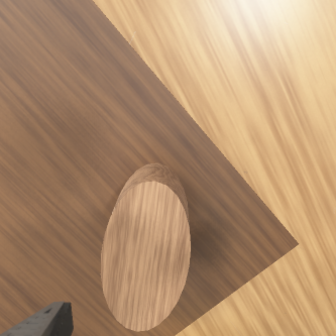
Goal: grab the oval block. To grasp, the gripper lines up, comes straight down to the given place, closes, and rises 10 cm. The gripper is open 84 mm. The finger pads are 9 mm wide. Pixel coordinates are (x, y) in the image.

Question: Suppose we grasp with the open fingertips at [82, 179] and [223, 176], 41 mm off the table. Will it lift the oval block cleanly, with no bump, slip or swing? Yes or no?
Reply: No
